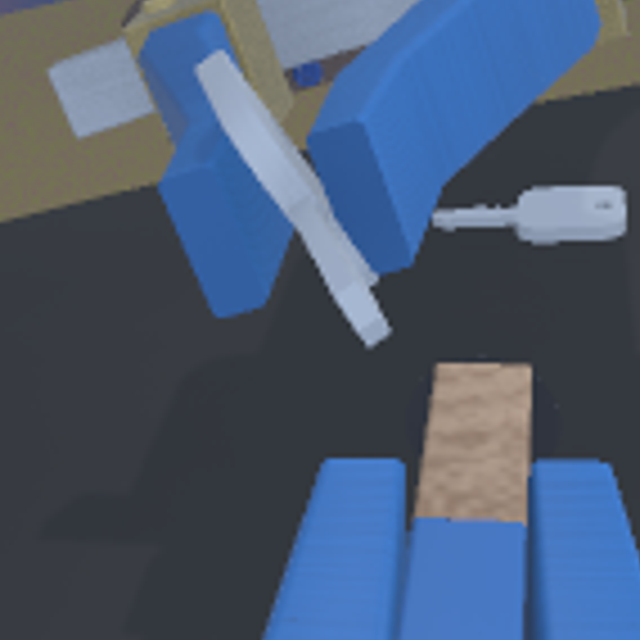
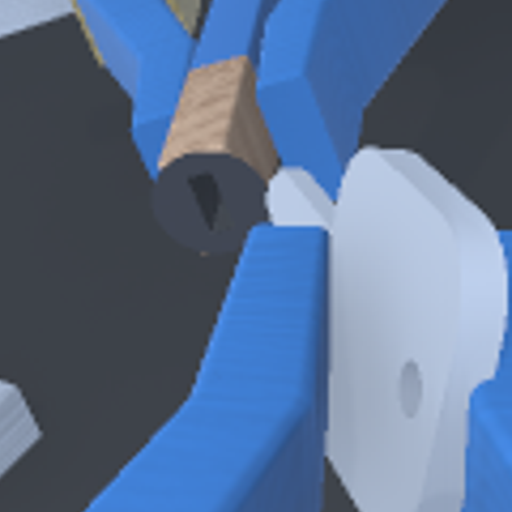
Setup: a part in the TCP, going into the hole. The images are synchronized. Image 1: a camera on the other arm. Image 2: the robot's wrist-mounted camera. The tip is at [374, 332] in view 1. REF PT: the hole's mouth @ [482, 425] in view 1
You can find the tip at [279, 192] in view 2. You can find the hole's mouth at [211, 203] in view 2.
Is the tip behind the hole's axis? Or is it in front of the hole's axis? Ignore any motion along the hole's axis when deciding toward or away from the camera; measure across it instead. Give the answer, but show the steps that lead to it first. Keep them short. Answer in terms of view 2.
View 2: tip at [279, 192], hole at [211, 203]
View 1: tip at [374, 332], hole at [482, 425]
Let g be the gap along the axis, d the offset away from view 2's camera, and s the offset to the right in view 2
s ≈ 6.5 mm
In view 2 it looks -2.6 mm out along the axis: 0.56 g + 0.83 d - 0.04 s = -2.6
In view 1 it looks 7.1 mm out along the axis: 0.54 g - 0.7 d - 0.47 s = 7.1
Solving: g = 8.1 mm, d = -8.3 mm
So: in front

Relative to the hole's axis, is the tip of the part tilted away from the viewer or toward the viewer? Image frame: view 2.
away

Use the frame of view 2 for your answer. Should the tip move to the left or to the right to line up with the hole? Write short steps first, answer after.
Tip at [279, 192], hole at [211, 203]
Gap along the axis ≈ 8.0 mm
Pushed straight in, it lands at [286, 149]
Its miss has a component of 62.8 px to the right
Scale that way ≈ 9.7 px/mm
Offset = 62.8 / 9.7 = 6.5 mm
So: left

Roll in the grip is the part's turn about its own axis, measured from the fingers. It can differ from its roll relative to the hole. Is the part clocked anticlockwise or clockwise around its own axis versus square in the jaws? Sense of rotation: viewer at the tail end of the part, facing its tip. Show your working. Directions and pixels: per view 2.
Across its tip, its midline runs from [267, 191] to [290, 192]
Square in the fingers, that would run from [267, 193] to [291, 190]
So it's rolled about 10° clockwise
So: clockwise

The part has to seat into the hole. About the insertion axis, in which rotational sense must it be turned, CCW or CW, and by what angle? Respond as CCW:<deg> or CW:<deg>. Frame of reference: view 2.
CCW:30

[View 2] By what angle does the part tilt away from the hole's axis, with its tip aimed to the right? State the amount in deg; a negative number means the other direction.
-18
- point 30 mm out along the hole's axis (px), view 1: [496, 264]
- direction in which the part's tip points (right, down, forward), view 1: [0.33, 0.59, -0.74]
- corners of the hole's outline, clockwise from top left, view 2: [186, 178], [211, 171], [235, 227], [211, 233]
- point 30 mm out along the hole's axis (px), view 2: [166, 393]
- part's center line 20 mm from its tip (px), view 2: [342, 274]
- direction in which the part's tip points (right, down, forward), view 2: [-0.33, -0.35, 0.87]
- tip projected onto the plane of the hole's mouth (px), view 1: [362, 380]

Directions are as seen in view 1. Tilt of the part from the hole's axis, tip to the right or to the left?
right
